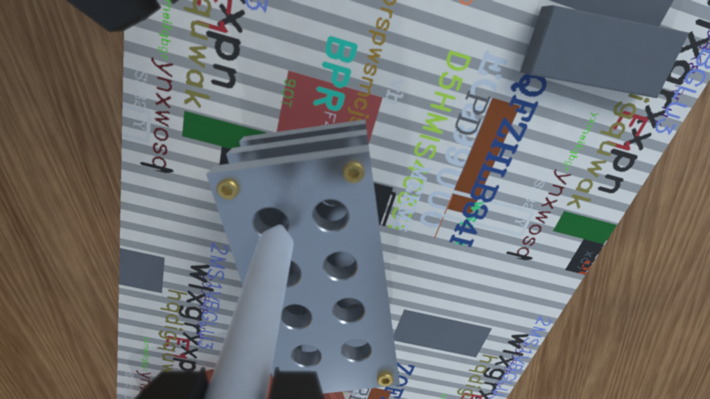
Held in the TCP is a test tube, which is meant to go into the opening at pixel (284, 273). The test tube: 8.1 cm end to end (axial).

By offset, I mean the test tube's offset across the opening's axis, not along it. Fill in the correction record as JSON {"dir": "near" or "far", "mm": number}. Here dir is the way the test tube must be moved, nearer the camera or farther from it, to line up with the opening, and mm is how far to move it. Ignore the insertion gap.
{"dir": "far", "mm": 16.7}
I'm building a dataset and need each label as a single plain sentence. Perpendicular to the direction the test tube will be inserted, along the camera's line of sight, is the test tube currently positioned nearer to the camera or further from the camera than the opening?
It is positioned nearer to the camera.
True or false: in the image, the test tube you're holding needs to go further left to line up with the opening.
False
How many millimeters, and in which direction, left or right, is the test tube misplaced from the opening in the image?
5.9 mm, left
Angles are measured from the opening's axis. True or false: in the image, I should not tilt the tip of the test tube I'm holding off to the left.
True
